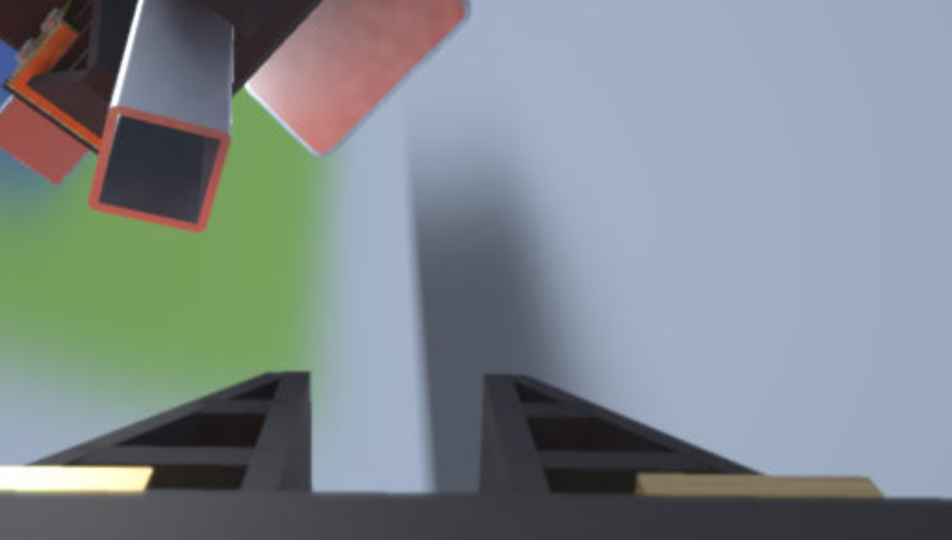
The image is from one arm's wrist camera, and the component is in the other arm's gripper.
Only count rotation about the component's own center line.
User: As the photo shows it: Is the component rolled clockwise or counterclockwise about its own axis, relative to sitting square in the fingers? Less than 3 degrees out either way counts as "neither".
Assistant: Counterclockwise

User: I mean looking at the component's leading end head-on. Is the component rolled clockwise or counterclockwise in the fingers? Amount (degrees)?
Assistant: Counterclockwise, 25 degrees

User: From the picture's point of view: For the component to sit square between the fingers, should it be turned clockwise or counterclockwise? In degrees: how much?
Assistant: Clockwise, 25 degrees
